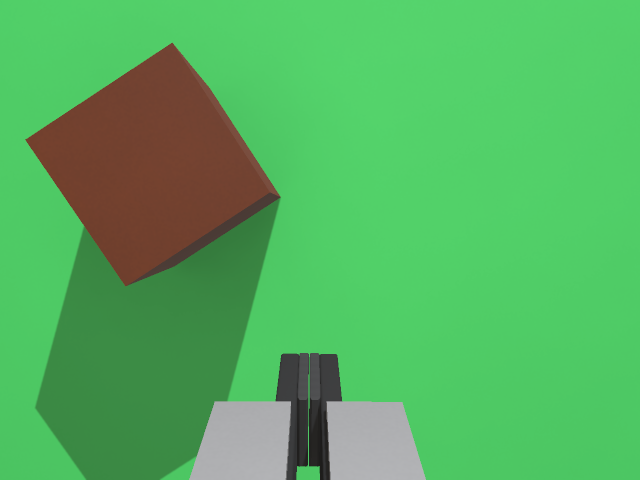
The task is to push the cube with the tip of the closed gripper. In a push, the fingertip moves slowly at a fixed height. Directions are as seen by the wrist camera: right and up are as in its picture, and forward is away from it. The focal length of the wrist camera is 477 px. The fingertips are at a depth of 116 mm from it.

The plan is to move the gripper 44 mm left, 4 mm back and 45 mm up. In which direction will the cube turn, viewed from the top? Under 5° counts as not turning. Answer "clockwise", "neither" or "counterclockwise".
clockwise
